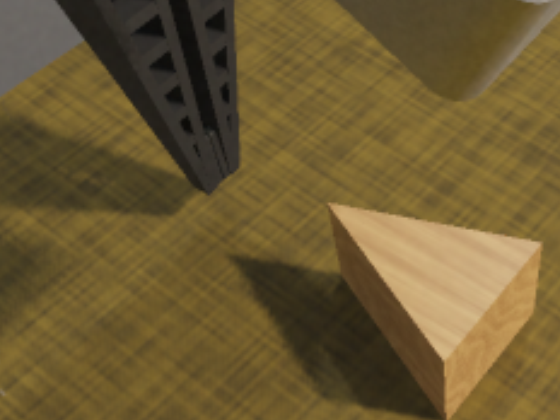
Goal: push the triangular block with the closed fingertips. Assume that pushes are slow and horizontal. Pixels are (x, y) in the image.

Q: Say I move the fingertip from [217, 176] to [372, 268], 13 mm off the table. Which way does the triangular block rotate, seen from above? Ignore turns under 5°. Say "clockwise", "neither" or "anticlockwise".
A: neither
